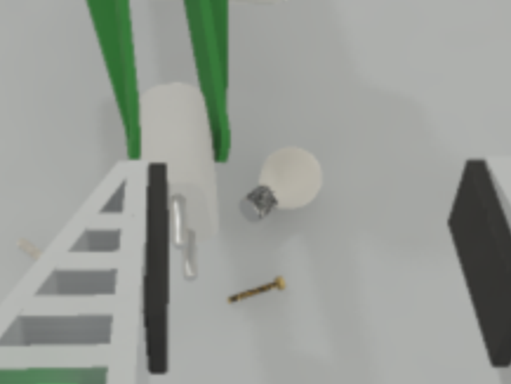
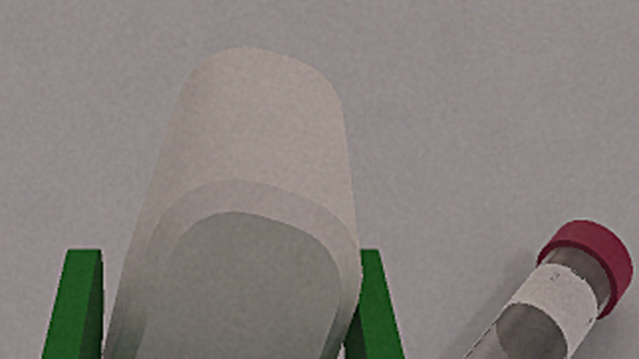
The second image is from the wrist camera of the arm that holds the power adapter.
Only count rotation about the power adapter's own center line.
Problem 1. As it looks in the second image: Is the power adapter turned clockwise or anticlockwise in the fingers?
clockwise
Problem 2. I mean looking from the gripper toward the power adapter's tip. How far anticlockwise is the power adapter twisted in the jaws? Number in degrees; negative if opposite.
-18
